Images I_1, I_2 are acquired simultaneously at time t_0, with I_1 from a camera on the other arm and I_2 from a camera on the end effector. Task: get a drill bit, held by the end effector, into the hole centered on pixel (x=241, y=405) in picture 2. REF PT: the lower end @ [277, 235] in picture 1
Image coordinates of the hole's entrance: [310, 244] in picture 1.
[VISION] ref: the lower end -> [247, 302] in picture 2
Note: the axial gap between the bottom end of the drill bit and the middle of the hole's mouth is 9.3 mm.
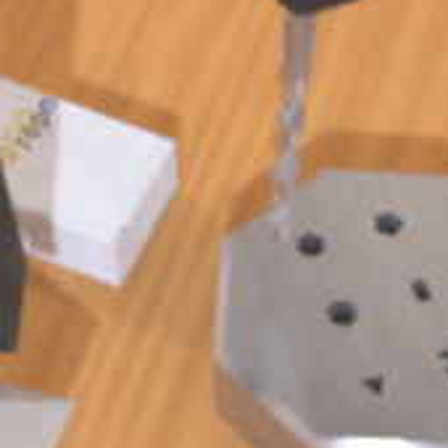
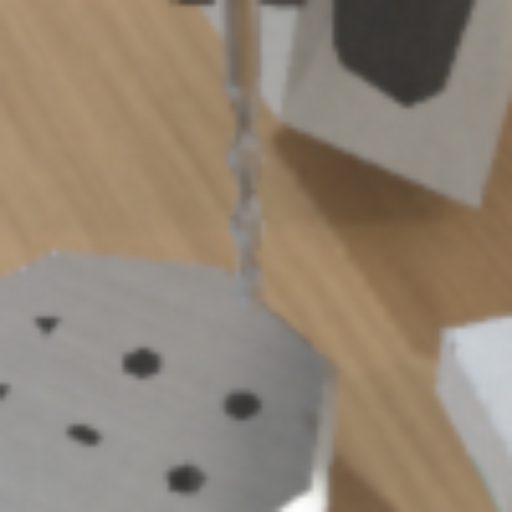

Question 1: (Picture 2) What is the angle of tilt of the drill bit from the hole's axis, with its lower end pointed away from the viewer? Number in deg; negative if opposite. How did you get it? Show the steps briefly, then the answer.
If it were straight, the drill bit would be seen about 45° from end-on
It's seen about 45° from end-on
Its rear end leans 45 - 45 = 0°
Answer: 0
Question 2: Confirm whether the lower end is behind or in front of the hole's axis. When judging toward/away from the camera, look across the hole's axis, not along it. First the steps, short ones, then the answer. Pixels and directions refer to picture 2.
Picture 2: lower end at [247, 302], hole at [241, 405]
Picture 1: lower end at [277, 235], hole at [310, 244]
Let g be the gap along the axis, d the offset away from picture 2's camera, and s the offset to the right in picture 2
s ≈ 0.3 mm
In picture 2 it looks 12.1 mm out along the axis: 0.67 g + 0.74 d = 12.1
In picture 1 it looks 0.9 mm out along the axis: 0.62 g - 0.62 d + 0.48 s = 0.9
Solving: g = 9.2 mm, d = 8.0 mm
Answer: behind
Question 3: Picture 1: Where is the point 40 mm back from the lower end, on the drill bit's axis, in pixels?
[298, 35]
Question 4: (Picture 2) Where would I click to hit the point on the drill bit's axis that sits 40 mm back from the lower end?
[241, 31]
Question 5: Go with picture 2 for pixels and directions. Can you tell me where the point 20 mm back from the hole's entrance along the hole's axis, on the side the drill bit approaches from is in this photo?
[245, 284]
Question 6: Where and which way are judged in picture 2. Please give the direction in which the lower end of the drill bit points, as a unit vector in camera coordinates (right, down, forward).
[0.02, 0.68, 0.73]
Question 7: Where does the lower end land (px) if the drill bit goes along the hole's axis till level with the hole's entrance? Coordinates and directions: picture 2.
[245, 356]
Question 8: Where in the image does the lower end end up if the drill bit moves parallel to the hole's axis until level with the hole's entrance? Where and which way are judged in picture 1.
[275, 273]
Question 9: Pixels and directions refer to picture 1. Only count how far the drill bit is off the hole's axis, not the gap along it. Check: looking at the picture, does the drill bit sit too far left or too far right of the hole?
Too far left
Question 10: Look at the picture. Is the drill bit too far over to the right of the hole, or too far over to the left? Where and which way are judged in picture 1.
left
